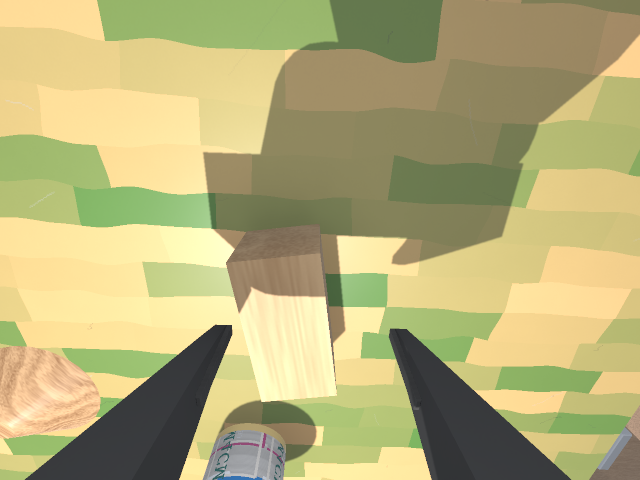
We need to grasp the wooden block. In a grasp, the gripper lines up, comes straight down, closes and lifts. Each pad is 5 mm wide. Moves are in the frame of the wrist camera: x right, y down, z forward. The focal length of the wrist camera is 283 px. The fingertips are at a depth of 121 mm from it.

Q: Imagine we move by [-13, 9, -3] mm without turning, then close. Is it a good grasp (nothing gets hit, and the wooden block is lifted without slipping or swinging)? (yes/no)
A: no
